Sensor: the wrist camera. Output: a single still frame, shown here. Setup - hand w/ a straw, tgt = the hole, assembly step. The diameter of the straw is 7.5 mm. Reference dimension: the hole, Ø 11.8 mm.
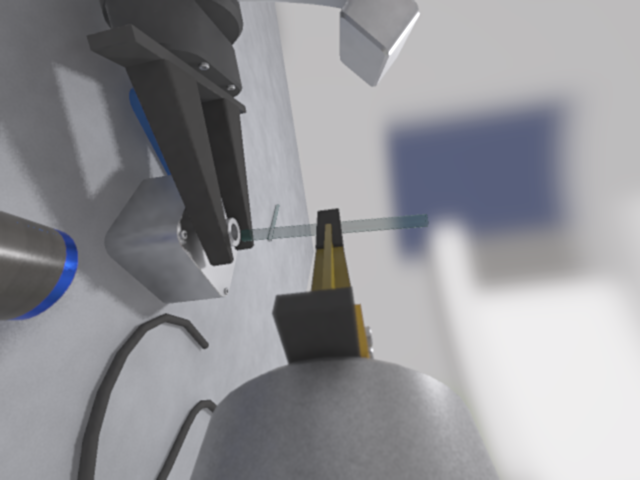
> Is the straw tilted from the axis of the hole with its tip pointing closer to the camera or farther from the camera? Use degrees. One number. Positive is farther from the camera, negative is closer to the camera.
7
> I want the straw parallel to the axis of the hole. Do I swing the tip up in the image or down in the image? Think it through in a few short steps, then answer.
Tip at [243, 235]
50 mm back along its center line: [318, 229]
If it were straight, that would be at [318, 225]
The difference has a component of 3.4 px down in the image
At about 1.59 px/mm, that's 3.4 / 1.59 = 2.1 mm
Its back end leans asin(2.1 / 50) = 2° that way, so its tip points up in the image
Answer: down
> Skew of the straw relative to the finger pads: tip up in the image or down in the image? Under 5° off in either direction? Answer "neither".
neither
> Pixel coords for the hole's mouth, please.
[234, 232]
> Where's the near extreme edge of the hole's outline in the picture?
[231, 232]
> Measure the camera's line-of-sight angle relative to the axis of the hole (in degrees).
68
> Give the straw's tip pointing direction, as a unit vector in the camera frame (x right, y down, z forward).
[-0.98, 0.08, 0.18]
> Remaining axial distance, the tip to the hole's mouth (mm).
6.4 mm
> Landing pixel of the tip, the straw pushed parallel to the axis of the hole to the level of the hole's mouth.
[233, 236]
